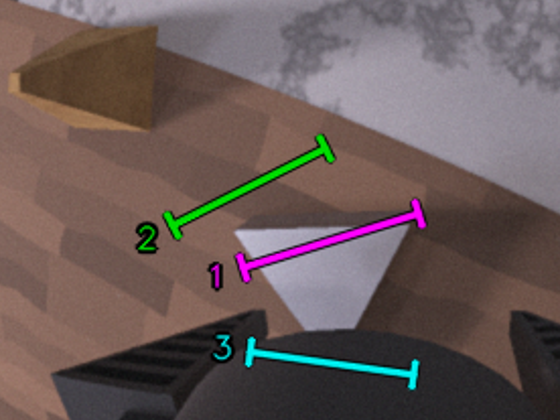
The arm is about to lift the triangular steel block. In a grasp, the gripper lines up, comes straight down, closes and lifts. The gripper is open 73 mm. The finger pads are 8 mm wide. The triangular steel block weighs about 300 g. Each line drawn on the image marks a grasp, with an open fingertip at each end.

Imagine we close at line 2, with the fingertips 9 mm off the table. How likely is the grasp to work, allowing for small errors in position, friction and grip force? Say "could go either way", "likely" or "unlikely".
unlikely
